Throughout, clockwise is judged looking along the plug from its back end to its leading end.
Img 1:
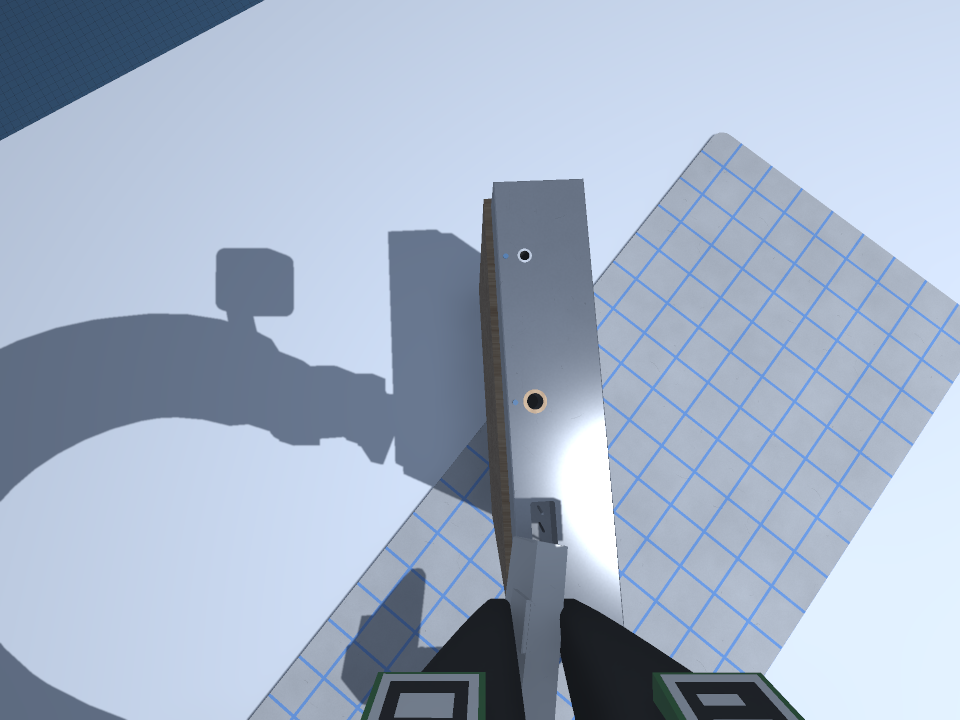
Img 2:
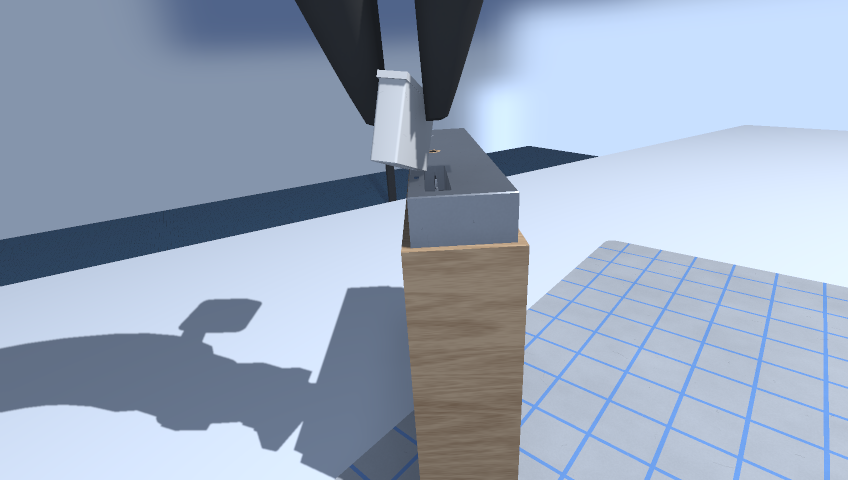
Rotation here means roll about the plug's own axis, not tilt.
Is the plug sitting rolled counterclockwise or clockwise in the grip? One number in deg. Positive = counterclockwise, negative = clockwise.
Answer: -10
